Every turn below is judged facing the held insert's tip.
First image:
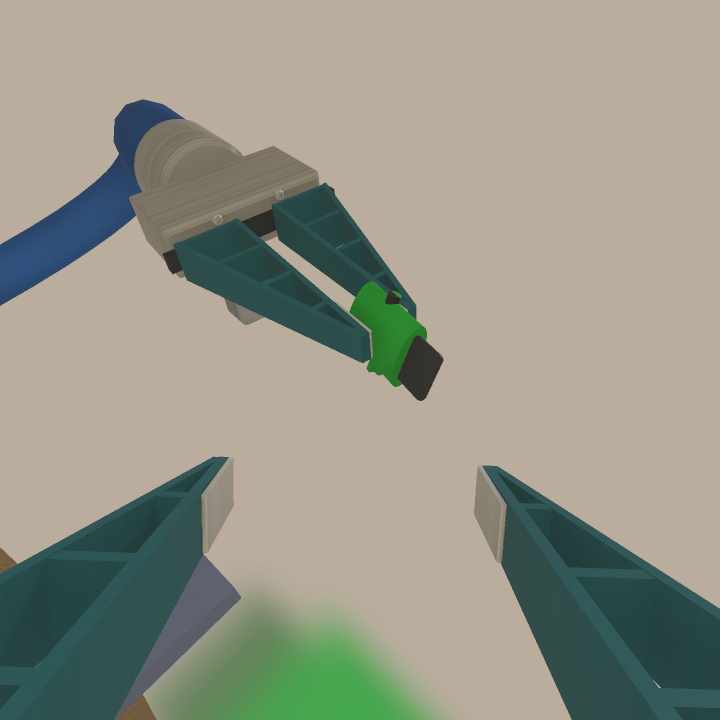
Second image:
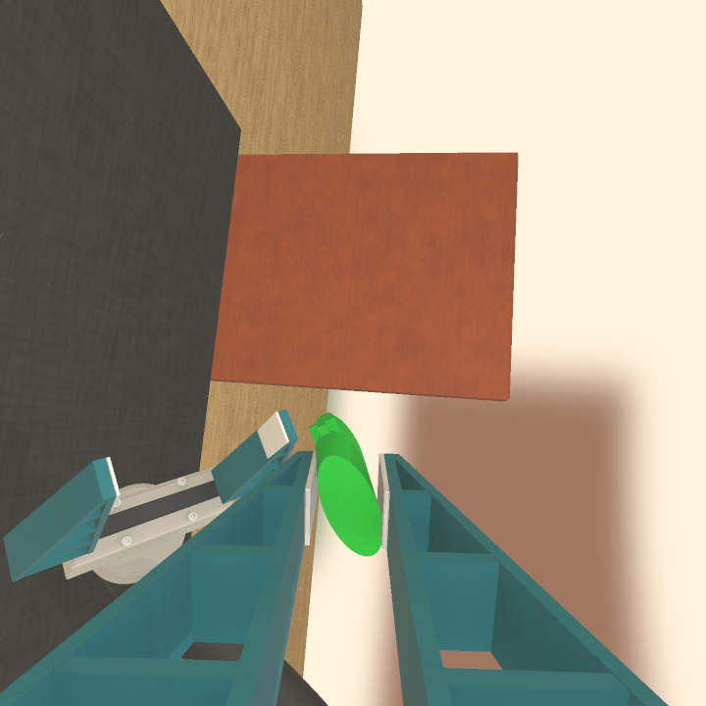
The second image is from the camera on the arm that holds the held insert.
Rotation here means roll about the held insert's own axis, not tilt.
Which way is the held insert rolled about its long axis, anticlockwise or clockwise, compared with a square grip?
clockwise
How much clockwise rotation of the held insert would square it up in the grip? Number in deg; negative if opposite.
-25
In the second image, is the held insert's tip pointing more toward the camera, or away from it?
away
